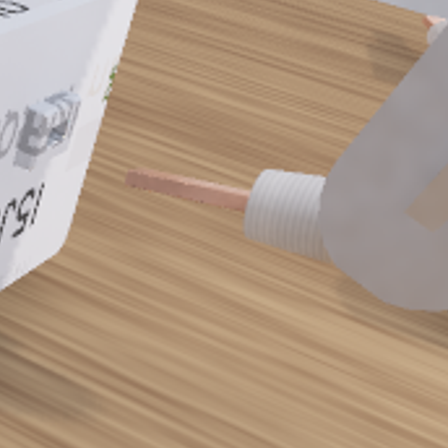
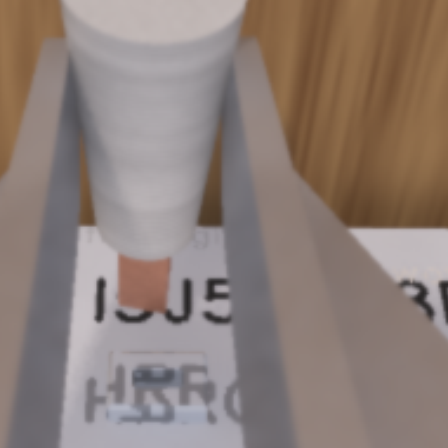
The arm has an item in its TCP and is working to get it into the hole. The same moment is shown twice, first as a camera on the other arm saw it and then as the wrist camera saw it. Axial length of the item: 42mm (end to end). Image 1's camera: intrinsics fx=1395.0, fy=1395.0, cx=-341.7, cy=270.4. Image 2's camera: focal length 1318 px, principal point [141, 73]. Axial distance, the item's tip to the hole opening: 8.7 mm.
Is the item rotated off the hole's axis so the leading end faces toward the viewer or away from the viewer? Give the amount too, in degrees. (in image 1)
Away, 4°

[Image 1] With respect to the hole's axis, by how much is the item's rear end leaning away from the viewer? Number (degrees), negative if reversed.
-4

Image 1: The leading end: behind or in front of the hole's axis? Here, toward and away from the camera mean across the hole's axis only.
Behind

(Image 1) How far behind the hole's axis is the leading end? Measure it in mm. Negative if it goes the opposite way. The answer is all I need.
2

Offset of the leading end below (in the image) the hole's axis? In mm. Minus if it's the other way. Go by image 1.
2

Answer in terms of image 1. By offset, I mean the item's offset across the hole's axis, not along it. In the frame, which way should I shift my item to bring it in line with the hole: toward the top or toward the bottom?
top

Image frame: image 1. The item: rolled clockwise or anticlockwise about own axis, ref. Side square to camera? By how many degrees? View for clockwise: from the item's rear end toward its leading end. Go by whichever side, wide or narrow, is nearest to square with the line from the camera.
Can't tell exactly from this view: somewhere between 0° and 29° anticlockwise. I'd look again from closer, or from another side.

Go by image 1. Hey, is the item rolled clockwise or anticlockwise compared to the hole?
Clockwise

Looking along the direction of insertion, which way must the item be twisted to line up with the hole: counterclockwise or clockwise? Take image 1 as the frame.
counterclockwise

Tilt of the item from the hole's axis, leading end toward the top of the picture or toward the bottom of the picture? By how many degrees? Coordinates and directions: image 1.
Down, 8°

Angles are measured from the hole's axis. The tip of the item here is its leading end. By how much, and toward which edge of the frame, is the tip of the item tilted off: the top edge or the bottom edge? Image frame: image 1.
8° toward the bottom edge

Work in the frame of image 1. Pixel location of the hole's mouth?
[58, 133]

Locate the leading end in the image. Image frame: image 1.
[133, 176]

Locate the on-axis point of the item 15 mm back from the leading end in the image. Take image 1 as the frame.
[278, 208]

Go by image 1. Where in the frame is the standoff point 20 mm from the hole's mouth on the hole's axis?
[240, 199]

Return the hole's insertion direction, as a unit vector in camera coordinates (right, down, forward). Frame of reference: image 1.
[-0.77, -0.38, 0.51]

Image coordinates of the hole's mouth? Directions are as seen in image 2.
[157, 378]

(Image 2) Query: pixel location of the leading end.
[143, 302]

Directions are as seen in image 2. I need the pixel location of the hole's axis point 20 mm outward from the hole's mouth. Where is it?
[158, 237]

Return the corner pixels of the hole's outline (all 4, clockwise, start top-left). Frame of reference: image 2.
[132, 368], [182, 369], [183, 387], [132, 386]

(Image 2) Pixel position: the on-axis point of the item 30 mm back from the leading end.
[149, 97]

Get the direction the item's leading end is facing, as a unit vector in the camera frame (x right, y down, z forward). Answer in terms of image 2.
[-0.01, 0.64, 0.77]

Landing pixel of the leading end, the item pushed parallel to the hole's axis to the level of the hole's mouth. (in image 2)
[143, 359]

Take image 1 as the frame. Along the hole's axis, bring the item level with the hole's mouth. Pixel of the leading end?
[58, 148]
